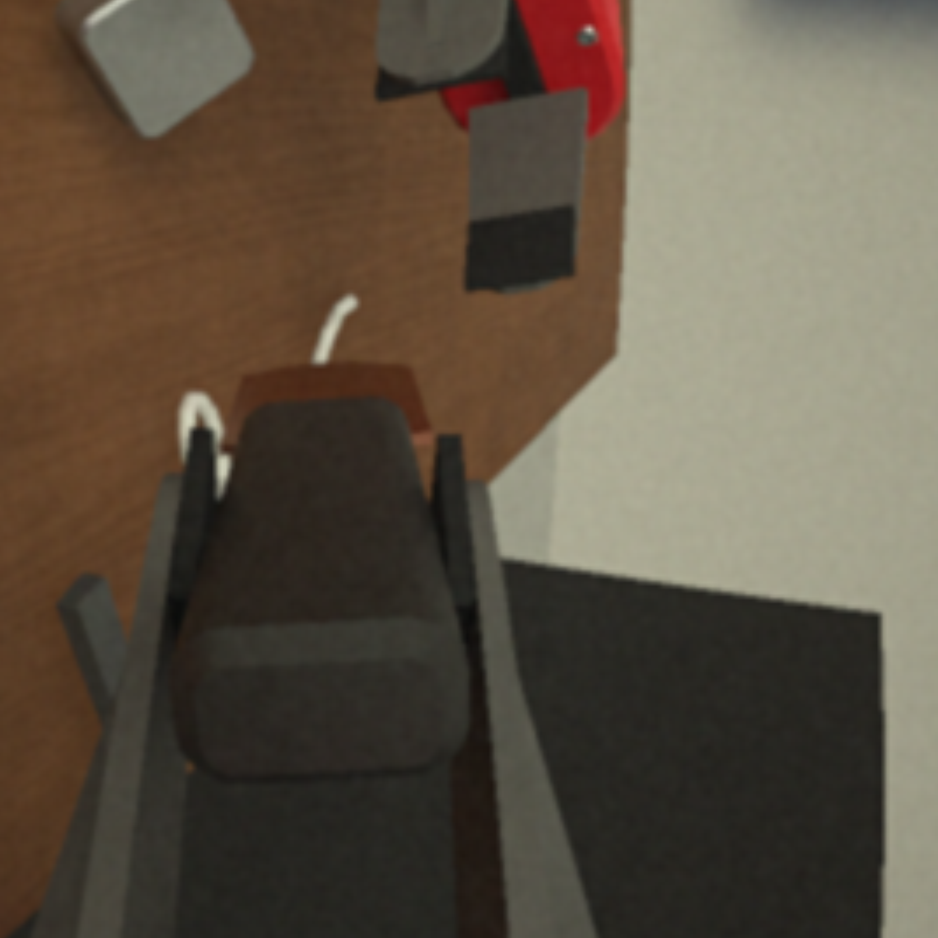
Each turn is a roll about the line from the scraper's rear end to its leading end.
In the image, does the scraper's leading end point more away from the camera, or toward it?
Away

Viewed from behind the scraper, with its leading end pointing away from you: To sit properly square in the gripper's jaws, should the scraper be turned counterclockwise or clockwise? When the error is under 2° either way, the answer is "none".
Clockwise
